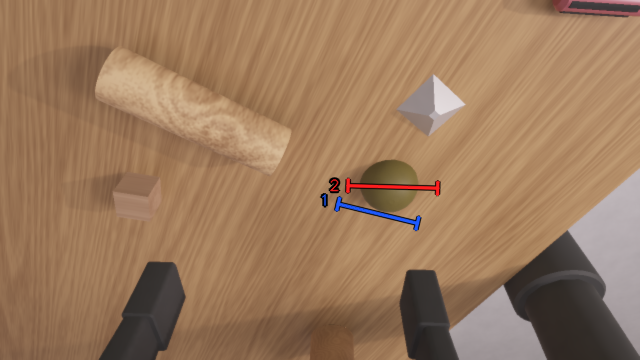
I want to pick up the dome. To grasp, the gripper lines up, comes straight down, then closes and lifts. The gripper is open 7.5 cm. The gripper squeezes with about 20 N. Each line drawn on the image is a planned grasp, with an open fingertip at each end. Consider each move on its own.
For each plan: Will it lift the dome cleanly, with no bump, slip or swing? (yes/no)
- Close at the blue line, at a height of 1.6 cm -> no
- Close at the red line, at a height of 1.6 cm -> no
